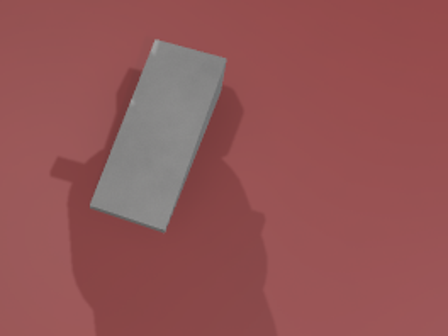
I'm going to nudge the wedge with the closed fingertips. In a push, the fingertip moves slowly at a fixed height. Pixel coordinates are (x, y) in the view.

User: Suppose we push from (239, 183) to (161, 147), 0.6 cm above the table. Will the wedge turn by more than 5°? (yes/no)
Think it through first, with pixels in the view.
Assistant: In the view, it goes mostly left.
The center of mass is at (167, 118).
The push's line passes below the center of mass.
Pushing left, below the center of mass, turns it clockwise.
Answer: yes
